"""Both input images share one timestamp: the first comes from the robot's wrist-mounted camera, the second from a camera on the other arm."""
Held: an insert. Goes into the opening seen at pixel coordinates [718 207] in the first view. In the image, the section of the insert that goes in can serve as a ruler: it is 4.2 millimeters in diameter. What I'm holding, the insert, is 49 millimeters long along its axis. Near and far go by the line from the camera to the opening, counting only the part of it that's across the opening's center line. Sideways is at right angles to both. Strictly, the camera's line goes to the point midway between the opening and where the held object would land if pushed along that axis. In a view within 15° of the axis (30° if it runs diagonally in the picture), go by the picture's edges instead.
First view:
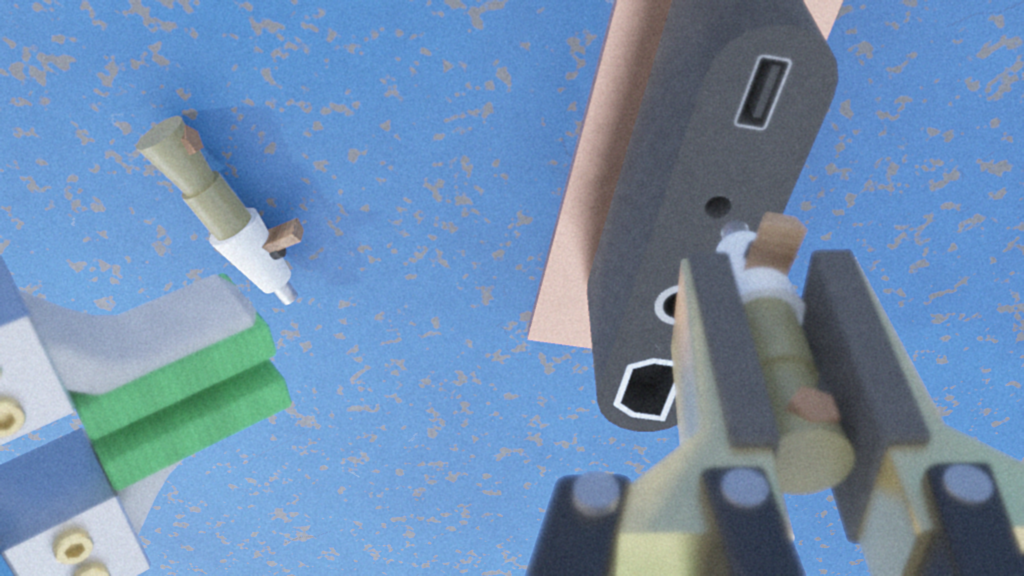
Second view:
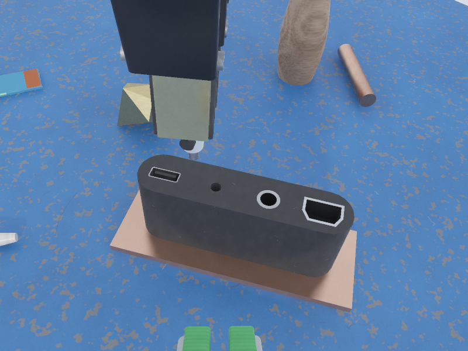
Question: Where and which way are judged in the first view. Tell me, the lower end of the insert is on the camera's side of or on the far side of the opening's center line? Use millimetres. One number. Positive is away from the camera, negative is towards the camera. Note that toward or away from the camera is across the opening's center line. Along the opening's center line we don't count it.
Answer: -9.0

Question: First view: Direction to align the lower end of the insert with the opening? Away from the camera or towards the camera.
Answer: Away
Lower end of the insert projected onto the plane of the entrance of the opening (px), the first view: [714, 165]
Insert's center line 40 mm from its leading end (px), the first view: [789, 408]
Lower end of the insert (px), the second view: [193, 156]
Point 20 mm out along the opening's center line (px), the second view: [217, 154]
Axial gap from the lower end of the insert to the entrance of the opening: 19.4 mm
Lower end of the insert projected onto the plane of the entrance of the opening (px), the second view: [194, 188]
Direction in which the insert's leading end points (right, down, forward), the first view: [0.01, -0.60, 0.80]
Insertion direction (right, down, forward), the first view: [0.00, -0.63, 0.77]
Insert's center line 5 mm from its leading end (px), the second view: [193, 147]
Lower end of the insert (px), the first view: [734, 231]
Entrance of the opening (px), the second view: [215, 186]

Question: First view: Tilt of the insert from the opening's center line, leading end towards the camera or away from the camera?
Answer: Away
